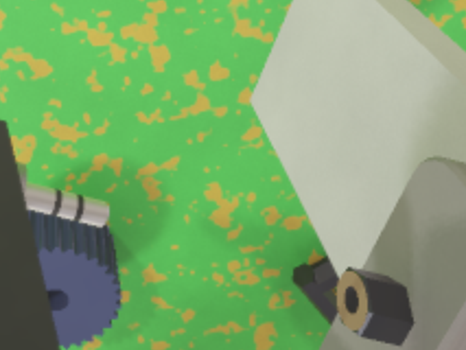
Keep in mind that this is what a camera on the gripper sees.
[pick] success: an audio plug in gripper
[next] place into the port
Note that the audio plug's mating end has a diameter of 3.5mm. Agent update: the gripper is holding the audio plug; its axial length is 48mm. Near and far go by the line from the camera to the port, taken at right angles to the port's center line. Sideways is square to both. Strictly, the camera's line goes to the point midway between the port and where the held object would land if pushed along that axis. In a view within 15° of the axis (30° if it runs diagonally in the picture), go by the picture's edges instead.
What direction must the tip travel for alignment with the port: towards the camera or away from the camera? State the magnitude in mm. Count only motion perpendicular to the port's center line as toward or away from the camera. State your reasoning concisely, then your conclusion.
Tip at (105, 214), port at (351, 300)
Gap along the axis ≈ 44.9 mm
Pushed straight in, it lands at (386, 281)
Its miss has a component of 36.8 px towards the camera
Scale that way ≈ 4.07 px/mm
Offset = 36.8 / 4.07 = 9.0 mm
So: 9.0 mm away
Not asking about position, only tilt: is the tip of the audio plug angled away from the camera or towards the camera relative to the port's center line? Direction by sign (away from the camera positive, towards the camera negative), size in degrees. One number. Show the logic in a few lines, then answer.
If it were straight, the audio plug would be seen about 74° from end-on
It's seen about 69° from end-on
Its tail end leans 74 - 69 = 5° towards the camera, so its tip points away from the camera
So: +5
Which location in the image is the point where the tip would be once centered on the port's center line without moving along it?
(87, 237)
